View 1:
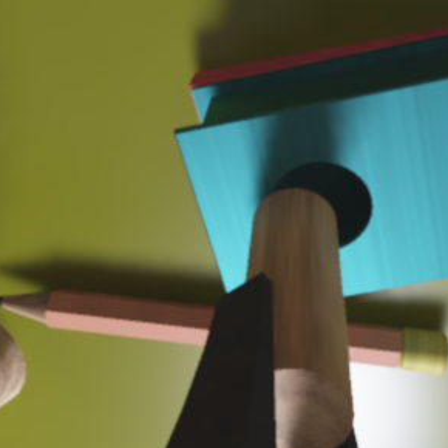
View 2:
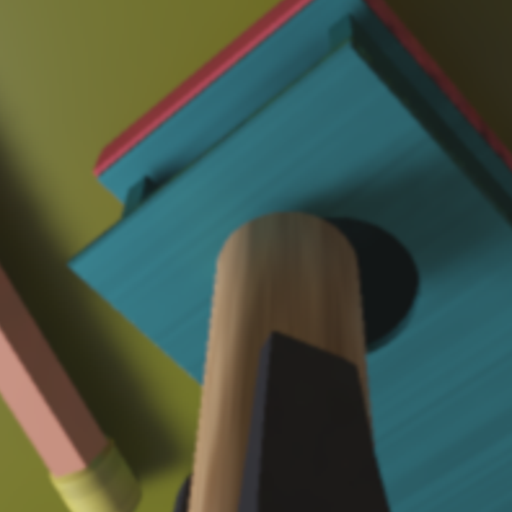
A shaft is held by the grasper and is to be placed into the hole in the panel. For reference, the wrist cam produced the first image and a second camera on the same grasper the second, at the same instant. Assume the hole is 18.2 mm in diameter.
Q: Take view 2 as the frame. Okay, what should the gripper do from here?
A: Shift the shaft 5.0 mm right and 2.5 mm to the far side. Then slide it straight in.
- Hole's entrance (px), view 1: (320, 208)
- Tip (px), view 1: (294, 225)
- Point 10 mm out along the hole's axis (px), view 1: (322, 240)
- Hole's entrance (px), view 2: (335, 291)
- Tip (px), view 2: (287, 272)
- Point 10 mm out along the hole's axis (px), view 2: (338, 347)
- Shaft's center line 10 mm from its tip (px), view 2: (286, 328)
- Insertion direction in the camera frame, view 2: [0.01, -0.45, 0.89]
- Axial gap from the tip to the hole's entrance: 0.2 mm
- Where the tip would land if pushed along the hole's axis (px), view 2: (287, 272)
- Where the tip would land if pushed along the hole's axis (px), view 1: (294, 225)
